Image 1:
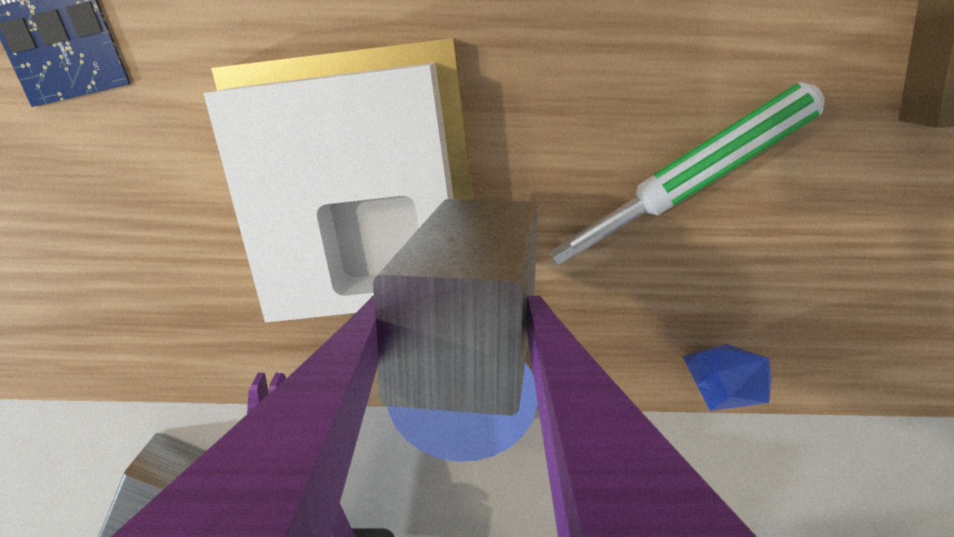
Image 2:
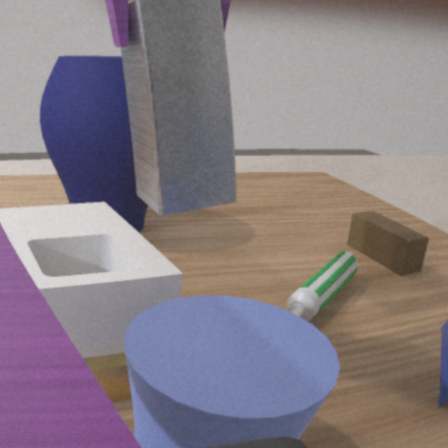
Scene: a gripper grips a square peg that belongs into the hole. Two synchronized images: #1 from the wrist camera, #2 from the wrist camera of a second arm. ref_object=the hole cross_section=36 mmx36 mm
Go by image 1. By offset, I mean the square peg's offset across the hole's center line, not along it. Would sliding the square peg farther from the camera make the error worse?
No
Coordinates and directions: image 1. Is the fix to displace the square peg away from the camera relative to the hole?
Yes
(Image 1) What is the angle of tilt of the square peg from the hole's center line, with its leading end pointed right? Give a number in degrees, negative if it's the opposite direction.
8
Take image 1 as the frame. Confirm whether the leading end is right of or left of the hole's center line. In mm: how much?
39.4 mm right
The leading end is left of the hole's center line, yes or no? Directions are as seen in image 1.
No
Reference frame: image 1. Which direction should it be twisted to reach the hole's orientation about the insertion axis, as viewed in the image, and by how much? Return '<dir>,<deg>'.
counterclockwise,7
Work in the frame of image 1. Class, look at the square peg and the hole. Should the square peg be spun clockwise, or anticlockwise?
anticlockwise
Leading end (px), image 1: (488, 247)
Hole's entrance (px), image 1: (372, 247)
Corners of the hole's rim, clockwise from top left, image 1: (314, 205), (413, 194), (428, 286), (334, 296)
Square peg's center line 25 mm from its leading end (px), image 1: (478, 271)
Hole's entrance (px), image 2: (81, 253)
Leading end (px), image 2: (185, 197)
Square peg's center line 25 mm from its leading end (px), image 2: (180, 134)
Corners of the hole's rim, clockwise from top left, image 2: (25, 239), (110, 233), (143, 268), (44, 278)
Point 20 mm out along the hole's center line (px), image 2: (82, 202)
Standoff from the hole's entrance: 18.8 mm
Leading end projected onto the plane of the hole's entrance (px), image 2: (181, 242)
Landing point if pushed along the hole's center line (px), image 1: (487, 230)
